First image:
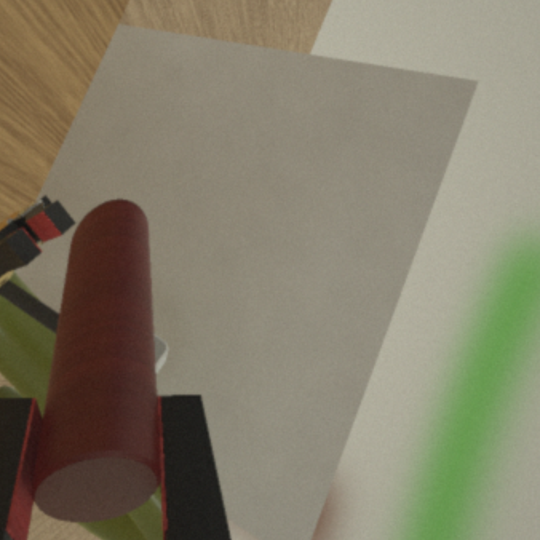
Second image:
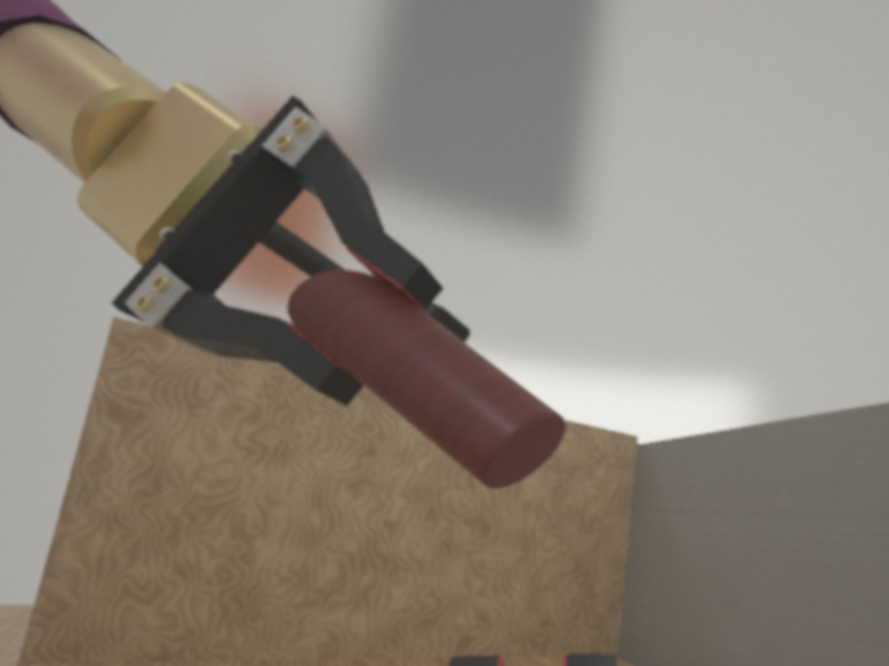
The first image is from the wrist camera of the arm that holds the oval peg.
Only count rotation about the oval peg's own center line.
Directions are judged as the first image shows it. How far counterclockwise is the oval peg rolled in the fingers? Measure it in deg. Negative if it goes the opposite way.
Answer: -22

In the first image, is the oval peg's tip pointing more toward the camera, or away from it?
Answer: Away

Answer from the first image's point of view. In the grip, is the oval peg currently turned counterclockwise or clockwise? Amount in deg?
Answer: 22° clockwise
